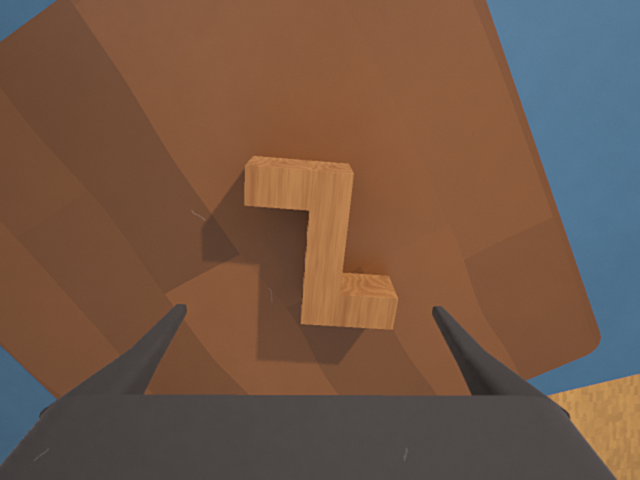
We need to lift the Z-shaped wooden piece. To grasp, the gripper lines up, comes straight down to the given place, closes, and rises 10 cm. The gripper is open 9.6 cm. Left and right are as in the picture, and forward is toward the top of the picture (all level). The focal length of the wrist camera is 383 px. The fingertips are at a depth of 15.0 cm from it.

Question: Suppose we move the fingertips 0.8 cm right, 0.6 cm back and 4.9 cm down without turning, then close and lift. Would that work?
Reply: Yes

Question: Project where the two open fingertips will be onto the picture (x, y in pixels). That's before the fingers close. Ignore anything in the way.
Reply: (232, 267) and (417, 269)

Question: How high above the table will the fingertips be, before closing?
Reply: 1.8 cm

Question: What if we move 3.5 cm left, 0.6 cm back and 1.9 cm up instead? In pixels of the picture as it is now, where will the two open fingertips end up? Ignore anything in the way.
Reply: (69, 352) and (345, 353)

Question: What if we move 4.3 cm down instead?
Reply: (213, 262) and (407, 265)

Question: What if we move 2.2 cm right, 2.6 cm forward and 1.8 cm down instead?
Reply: (246, 228) and (478, 231)

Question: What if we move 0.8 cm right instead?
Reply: (207, 308) and (452, 310)

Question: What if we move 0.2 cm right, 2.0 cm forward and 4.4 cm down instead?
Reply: (214, 223) and (414, 226)

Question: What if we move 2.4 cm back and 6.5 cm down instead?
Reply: (226, 284) and (395, 286)

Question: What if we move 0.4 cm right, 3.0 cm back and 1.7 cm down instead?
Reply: (215, 344) and (423, 346)
